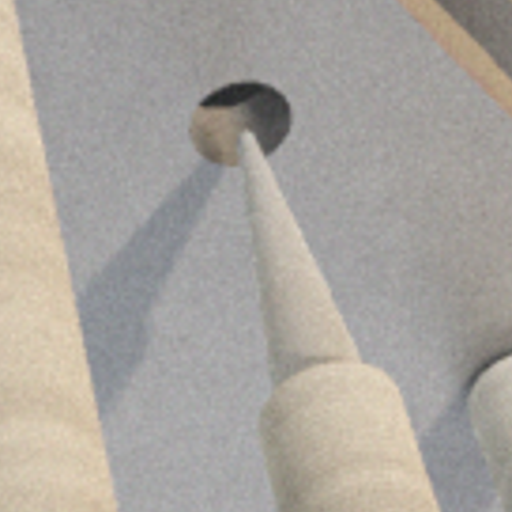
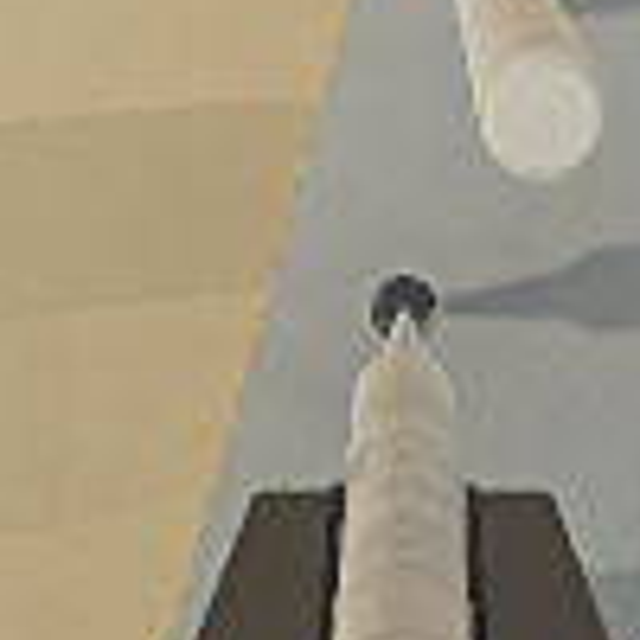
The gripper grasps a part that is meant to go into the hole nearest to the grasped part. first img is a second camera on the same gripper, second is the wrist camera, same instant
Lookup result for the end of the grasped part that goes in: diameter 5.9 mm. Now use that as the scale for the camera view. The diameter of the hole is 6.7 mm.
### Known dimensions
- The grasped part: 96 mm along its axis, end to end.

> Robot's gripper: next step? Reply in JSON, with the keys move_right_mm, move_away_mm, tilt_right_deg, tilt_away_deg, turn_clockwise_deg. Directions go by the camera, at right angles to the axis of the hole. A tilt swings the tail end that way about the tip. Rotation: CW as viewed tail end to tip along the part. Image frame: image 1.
{"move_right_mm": 0.0, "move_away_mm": 0.0, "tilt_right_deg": 0, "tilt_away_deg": 0, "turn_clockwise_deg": 0}
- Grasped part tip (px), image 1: [245, 139]
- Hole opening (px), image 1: [240, 124]
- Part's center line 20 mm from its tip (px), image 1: [309, 351]
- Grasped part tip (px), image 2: [404, 314]
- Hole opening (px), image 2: [404, 310]
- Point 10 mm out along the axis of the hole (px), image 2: [404, 340]
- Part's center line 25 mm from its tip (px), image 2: [404, 398]
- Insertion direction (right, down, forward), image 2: [-0.02, -0.03, 1.00]
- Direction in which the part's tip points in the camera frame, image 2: [-0.02, -0.02, 1.00]
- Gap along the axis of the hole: 1.6 mm
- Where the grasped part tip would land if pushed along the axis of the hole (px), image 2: [404, 310]
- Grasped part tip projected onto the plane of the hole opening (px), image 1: [240, 124]
